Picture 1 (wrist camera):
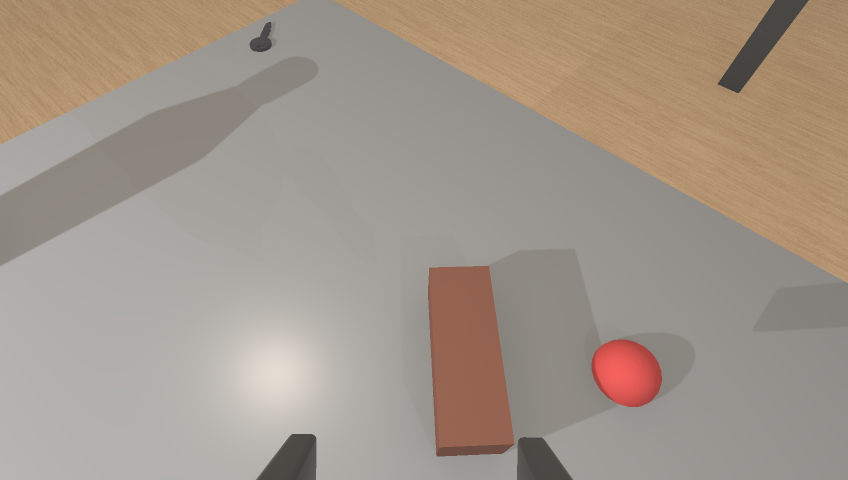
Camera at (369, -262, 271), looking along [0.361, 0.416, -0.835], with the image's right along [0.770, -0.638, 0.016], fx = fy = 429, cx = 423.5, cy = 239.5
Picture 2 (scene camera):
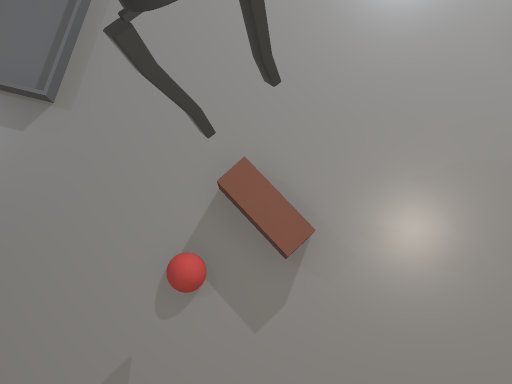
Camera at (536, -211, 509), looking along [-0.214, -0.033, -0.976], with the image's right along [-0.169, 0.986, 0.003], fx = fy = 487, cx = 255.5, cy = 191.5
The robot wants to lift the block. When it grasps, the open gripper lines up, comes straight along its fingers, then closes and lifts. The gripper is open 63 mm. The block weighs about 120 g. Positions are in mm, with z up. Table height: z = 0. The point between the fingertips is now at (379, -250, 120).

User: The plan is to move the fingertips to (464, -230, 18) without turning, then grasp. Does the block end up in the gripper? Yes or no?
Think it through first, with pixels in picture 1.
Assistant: Open fingertips: (452, 351) and (556, 352)
Their height above the table: 18 mm
Way in: a finger hits the block at (452, 381).
Answer: No

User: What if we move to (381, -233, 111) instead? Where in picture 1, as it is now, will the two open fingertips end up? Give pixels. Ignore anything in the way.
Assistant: (298, 416) and (479, 419)

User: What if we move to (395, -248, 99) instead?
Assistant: (362, 429) and (532, 432)

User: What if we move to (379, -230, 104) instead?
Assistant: (294, 418) and (468, 421)

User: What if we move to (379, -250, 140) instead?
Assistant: (301, 452) and (531, 456)

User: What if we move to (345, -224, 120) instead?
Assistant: (176, 466) and (379, 469)
